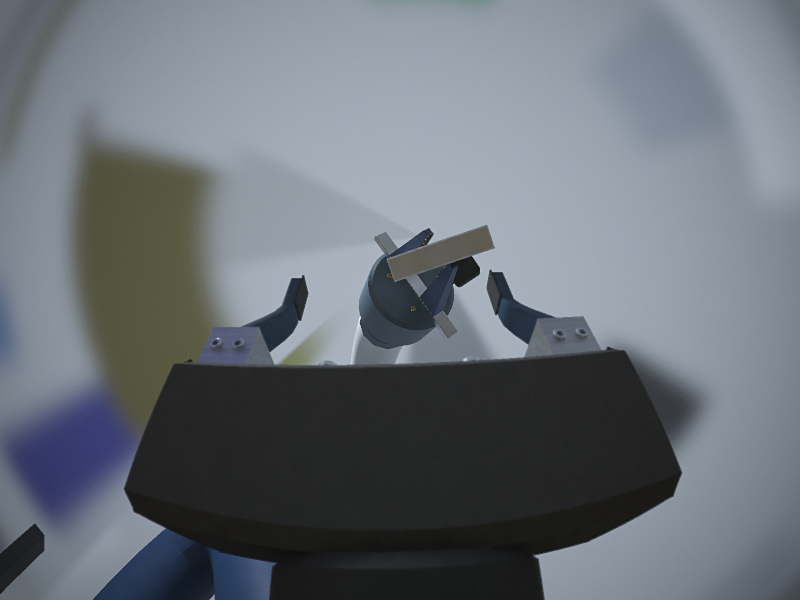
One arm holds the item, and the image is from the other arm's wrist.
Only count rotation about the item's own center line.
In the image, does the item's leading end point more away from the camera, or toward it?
Toward

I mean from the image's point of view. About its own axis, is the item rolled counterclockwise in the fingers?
No

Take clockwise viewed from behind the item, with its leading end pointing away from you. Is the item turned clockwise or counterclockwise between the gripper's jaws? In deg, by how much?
18° counterclockwise
